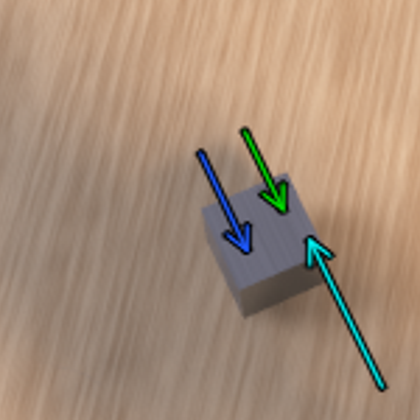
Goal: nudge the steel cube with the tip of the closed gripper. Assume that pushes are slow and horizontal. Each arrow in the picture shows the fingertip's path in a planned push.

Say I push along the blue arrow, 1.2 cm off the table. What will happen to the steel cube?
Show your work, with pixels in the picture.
The push goes from [200, 153] to [246, 250].
In the picture, it goes mostly down.
The center of mass is at [264, 246].
The push's line passes left of the center of mass.
Pushing down, left of the center of mass, turns it counterclockwise.
Answer: It slides, and turns counterclockwise by about 40° (seen from above).
